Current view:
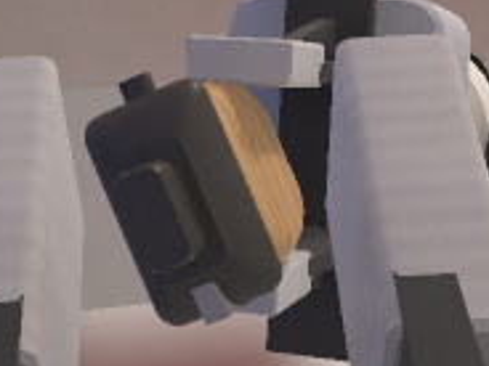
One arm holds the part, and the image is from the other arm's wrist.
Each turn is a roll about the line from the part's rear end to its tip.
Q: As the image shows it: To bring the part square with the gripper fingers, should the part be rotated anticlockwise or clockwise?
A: Clockwise
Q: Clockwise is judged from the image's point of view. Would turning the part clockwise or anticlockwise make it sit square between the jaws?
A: Clockwise
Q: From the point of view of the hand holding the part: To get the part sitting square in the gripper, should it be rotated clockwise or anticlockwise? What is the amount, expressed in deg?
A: Anticlockwise, 26.0°
